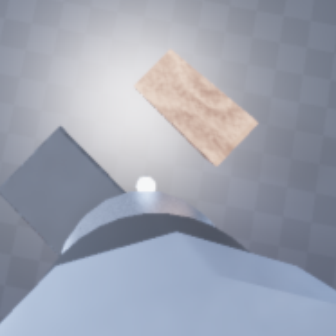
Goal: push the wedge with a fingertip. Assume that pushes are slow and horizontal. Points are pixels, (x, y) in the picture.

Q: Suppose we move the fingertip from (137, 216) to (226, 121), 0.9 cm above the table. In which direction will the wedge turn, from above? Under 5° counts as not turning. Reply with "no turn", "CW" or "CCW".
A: CCW
